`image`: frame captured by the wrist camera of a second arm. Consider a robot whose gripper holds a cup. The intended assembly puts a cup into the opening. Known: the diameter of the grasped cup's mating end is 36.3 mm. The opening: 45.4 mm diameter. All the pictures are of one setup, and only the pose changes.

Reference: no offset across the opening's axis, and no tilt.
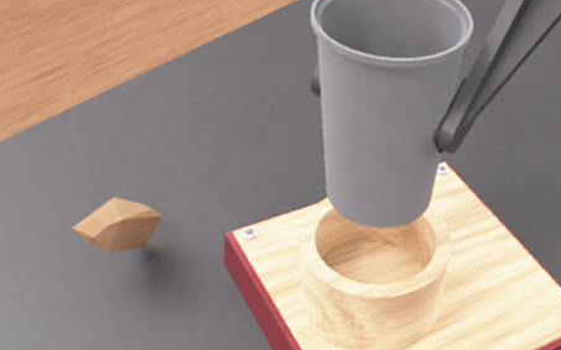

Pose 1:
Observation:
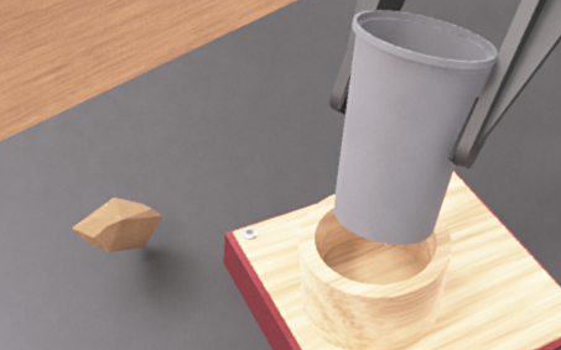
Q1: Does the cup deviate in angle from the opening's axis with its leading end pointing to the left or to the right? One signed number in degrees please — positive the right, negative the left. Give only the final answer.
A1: -7.2
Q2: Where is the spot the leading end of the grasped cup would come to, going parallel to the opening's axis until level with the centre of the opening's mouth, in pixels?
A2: [382, 244]
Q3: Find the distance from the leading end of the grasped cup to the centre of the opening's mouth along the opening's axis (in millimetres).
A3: 14.1 mm

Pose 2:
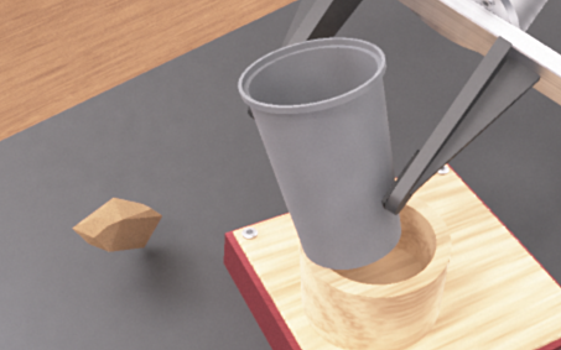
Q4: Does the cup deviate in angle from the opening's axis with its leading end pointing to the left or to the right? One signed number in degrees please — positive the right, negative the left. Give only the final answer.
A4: 12.6
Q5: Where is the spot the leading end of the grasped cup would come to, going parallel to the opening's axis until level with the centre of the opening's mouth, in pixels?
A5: [351, 245]
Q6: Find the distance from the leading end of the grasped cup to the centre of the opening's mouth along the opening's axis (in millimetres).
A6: 4.6 mm

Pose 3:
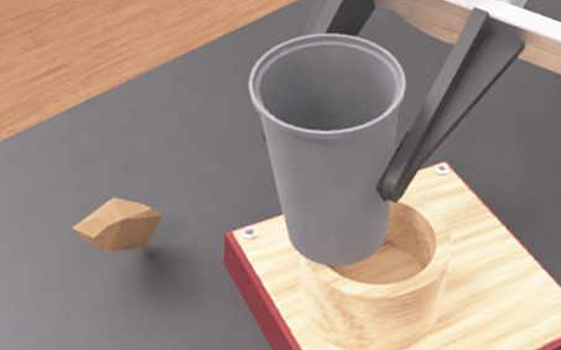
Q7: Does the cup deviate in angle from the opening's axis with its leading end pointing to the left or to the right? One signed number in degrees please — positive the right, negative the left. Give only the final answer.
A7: 2.8
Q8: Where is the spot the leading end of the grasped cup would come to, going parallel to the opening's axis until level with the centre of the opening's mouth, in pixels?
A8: [337, 238]
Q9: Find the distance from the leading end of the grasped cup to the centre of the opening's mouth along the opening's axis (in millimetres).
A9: 6.2 mm

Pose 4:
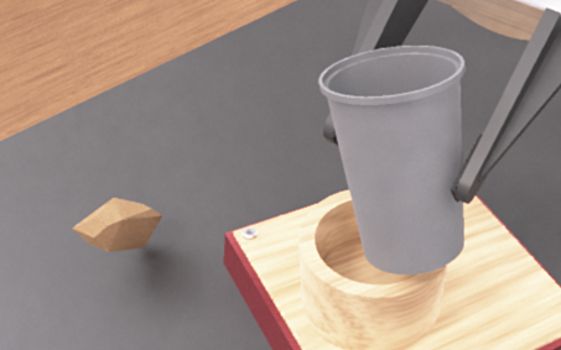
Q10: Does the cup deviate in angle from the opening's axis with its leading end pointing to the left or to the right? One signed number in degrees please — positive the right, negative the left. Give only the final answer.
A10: 12.3
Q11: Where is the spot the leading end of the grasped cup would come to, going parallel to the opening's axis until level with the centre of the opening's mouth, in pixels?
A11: [412, 255]
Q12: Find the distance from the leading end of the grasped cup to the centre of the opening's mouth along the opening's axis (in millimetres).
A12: 5.6 mm

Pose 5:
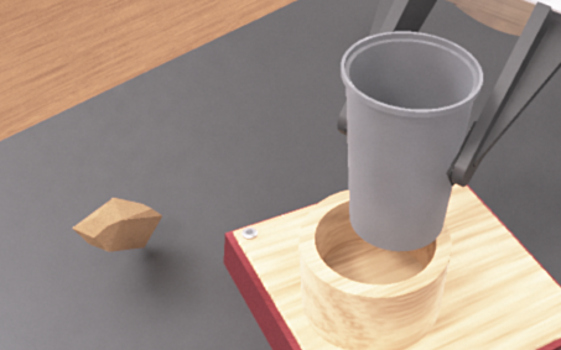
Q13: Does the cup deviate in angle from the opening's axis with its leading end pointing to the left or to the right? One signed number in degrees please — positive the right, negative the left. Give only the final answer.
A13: 0.0
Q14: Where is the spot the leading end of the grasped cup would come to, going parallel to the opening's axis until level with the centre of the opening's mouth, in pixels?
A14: [397, 217]
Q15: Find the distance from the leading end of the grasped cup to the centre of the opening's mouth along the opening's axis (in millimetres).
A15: 0.2 mm

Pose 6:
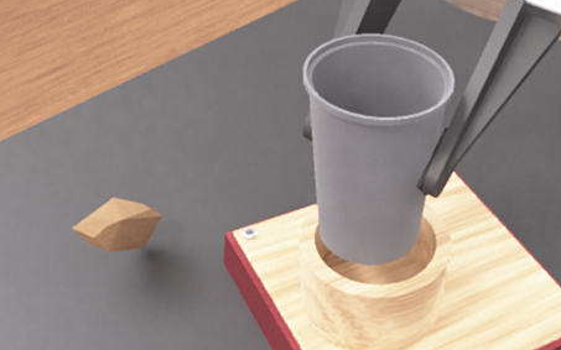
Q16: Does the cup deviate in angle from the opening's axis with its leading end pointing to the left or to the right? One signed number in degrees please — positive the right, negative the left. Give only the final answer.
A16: -0.2
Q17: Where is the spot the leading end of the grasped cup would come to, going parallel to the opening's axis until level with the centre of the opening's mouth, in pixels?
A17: [368, 238]
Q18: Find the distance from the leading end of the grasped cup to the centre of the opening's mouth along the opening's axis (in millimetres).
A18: 5.3 mm

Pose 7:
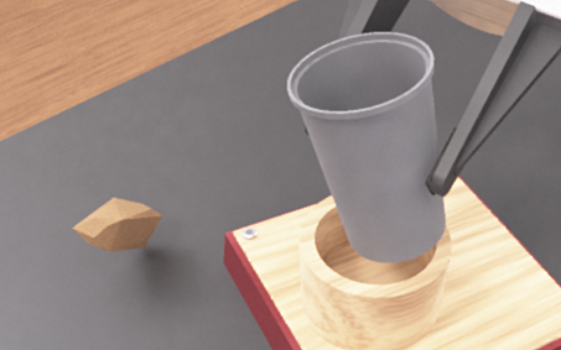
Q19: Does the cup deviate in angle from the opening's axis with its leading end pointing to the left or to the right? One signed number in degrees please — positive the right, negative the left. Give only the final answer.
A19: 14.4
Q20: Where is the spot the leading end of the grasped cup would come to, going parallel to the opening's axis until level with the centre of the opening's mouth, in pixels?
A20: [395, 239]
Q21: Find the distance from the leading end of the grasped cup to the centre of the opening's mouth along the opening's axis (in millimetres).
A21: 6.3 mm
